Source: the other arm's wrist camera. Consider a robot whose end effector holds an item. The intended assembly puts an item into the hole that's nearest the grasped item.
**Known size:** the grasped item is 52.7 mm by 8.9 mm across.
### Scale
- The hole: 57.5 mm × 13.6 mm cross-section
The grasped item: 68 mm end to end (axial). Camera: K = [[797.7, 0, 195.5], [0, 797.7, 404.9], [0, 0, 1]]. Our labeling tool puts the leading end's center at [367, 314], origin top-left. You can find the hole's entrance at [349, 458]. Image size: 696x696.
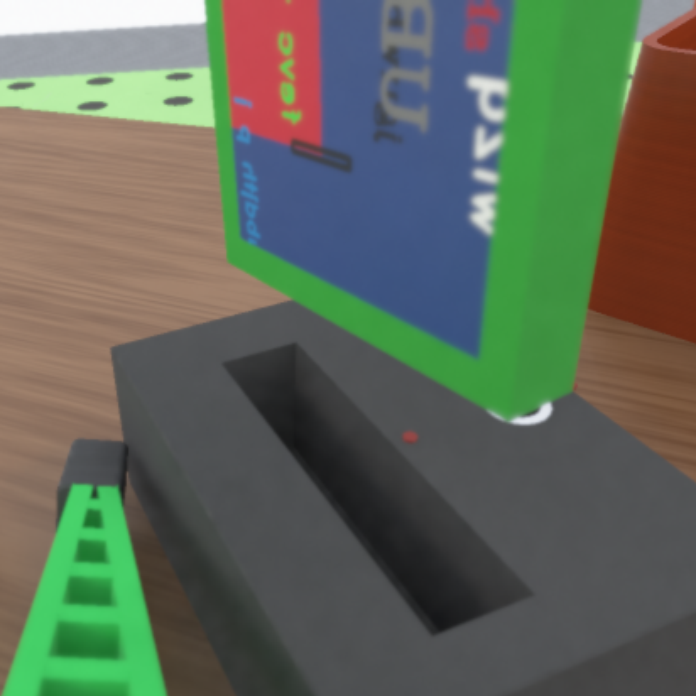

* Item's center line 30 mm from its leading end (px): [371, 56]
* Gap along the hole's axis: 21 mm
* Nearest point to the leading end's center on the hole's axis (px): [360, 330]
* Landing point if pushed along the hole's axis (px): [356, 441]
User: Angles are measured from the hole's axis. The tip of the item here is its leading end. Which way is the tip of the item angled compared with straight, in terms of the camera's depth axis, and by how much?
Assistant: Toward the camera, 4°
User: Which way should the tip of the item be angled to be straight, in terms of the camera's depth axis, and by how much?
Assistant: Away from the camera, 4°
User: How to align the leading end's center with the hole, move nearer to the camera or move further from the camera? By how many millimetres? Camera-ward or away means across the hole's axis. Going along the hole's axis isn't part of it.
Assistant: Nearer, 4 mm
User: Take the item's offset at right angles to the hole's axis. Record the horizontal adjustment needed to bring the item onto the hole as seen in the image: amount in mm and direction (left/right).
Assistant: 1 mm left
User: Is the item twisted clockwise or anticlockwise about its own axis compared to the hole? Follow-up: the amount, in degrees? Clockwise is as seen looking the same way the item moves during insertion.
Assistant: Anticlockwise, 8°
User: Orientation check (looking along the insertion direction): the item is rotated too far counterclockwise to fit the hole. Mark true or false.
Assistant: True
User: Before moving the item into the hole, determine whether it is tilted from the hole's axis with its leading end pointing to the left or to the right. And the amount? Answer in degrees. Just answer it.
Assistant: Right, 4°
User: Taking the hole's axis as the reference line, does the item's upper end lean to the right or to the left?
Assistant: Left
